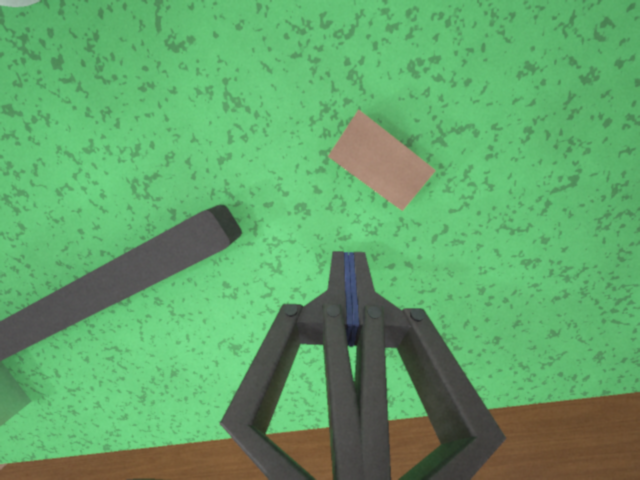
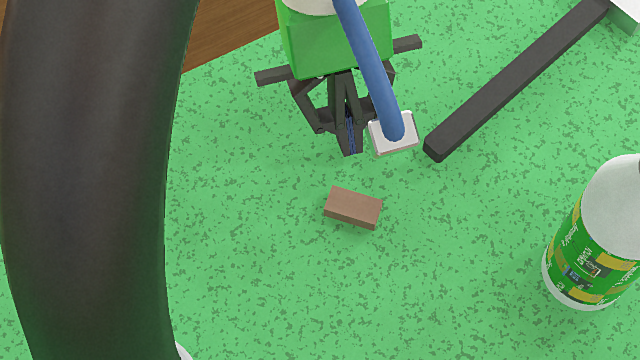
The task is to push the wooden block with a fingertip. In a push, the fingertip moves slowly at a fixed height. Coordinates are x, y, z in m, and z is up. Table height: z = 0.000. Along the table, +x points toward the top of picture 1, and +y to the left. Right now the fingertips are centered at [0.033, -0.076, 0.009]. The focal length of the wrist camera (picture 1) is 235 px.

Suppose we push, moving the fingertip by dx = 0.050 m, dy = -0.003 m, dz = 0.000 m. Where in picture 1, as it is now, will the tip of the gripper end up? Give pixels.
[359, 156]

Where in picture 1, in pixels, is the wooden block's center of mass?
[378, 163]

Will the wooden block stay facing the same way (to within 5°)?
No

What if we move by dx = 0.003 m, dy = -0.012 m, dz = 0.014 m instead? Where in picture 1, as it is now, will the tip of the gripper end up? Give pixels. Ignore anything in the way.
[377, 273]
